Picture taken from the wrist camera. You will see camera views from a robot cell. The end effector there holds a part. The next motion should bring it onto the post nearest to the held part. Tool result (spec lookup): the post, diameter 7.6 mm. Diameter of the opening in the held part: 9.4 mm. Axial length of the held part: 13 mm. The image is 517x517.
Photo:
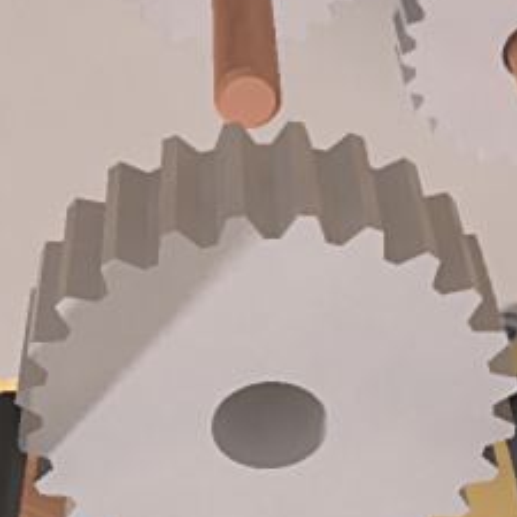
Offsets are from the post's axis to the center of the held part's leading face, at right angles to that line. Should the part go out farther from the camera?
Yes
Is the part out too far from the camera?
No
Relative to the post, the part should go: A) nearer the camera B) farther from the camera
B
